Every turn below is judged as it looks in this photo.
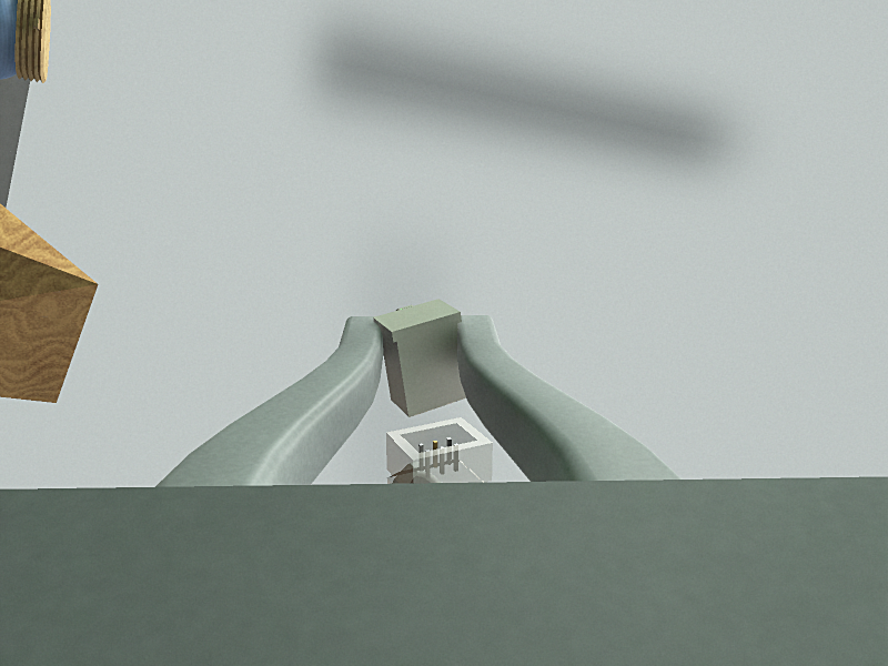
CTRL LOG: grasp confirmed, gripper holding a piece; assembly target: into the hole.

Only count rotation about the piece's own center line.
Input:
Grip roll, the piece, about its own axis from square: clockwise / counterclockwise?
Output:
counterclockwise
